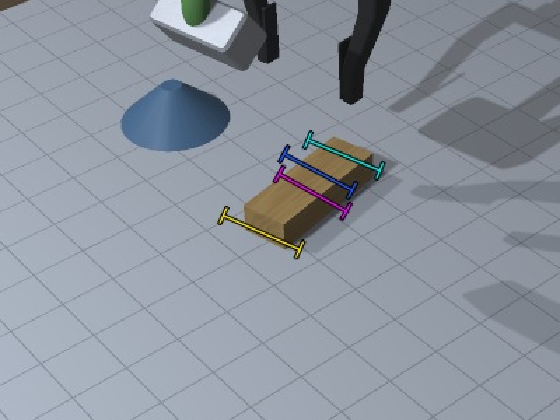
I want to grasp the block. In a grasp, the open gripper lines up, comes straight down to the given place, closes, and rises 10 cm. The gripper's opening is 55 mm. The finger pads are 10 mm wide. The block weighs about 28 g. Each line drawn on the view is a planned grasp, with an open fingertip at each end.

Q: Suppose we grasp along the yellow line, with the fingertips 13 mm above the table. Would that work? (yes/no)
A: no
